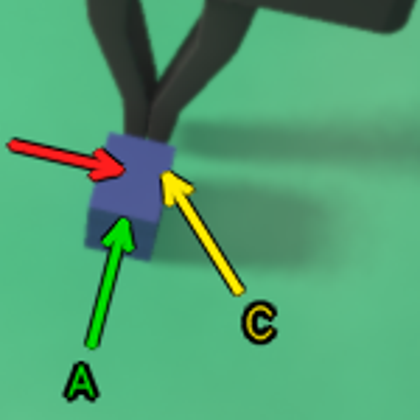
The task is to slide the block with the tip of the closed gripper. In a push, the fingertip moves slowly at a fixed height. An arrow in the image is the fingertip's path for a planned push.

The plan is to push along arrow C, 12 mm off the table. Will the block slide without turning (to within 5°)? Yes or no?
No
